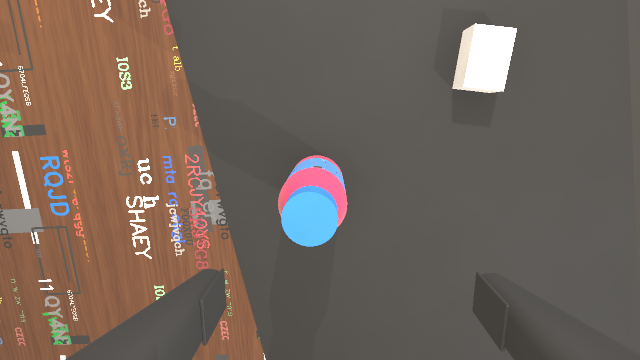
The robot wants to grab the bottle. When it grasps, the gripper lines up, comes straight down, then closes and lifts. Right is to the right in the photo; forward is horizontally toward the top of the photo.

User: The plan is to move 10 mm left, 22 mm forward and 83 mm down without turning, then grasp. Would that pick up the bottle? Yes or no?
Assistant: No

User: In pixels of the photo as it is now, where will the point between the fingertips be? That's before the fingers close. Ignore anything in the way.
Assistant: [323, 174]

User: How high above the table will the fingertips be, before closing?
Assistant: 67 mm

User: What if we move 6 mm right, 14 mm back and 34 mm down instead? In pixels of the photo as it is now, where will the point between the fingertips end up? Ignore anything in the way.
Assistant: [357, 278]

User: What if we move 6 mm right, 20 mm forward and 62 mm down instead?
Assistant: [353, 187]

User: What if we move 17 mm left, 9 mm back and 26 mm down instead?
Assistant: [302, 276]

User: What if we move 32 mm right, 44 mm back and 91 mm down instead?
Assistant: [391, 278]

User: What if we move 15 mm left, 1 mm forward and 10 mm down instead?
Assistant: [305, 270]

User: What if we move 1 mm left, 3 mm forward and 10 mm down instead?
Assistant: [343, 267]

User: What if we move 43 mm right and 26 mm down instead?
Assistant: [455, 257]

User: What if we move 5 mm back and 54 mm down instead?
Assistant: [342, 240]
